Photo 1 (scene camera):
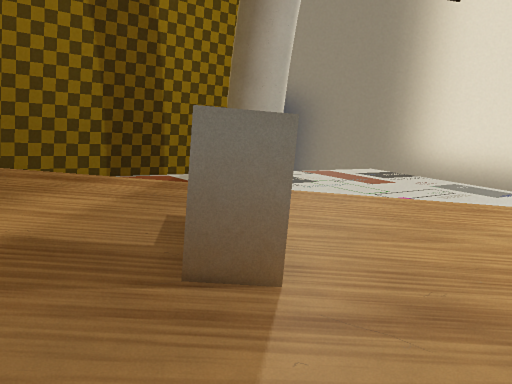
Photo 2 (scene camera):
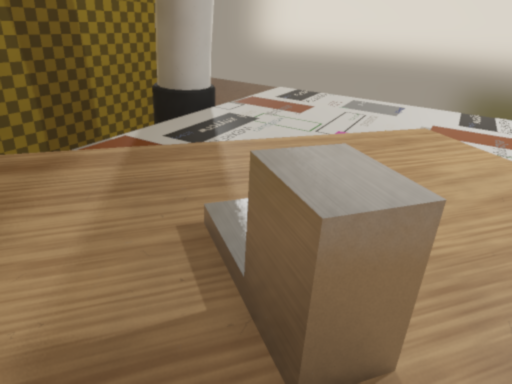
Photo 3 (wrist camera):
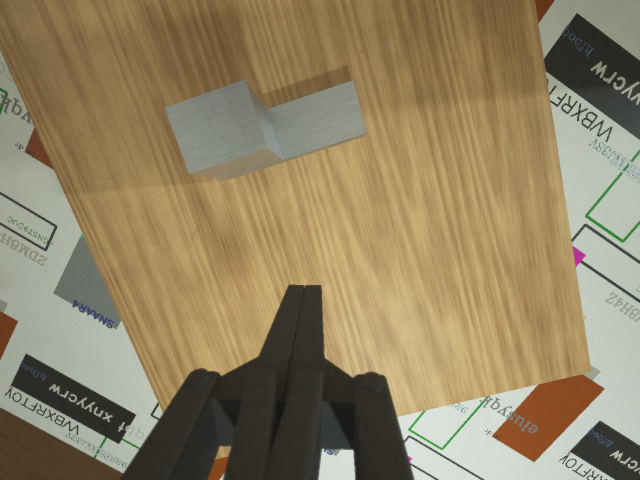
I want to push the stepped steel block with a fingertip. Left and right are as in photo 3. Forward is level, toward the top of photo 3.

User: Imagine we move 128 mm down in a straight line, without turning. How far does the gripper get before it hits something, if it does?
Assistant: All the way
